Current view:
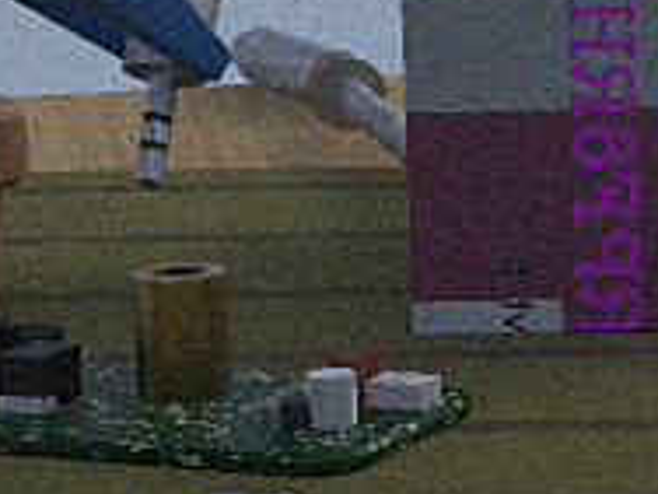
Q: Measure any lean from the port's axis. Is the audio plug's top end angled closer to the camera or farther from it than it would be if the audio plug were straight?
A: It's angled farther from the camera.
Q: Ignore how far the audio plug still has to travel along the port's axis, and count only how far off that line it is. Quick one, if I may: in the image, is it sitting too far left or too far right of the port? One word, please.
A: left
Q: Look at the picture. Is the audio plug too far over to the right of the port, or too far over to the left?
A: left
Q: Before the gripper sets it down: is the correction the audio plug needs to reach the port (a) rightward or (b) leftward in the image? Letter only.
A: a
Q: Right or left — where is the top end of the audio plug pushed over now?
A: It is pushed over to the right.
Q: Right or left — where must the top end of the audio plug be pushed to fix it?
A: It must be pushed to the left.
